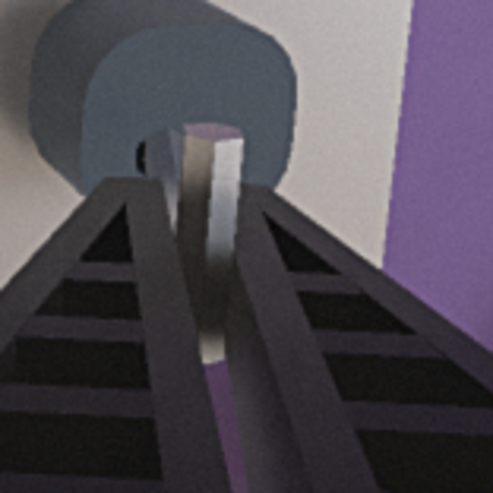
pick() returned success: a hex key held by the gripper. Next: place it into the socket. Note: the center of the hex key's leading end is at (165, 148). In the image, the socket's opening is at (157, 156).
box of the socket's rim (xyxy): [135, 131, 180, 180]

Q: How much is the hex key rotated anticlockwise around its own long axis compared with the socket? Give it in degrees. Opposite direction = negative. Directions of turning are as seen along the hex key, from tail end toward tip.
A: 0
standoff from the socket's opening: 5.4 mm
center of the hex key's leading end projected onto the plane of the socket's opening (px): (143, 131)

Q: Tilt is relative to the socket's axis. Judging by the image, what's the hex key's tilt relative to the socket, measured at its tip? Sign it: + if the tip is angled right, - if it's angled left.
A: 20°

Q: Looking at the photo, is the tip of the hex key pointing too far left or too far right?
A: It's pointing too far right.

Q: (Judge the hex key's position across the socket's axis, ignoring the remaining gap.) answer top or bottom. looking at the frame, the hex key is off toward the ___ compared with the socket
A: top
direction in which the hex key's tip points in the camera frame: [0.00, -0.28, 0.96]
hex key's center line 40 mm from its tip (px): (196, 318)
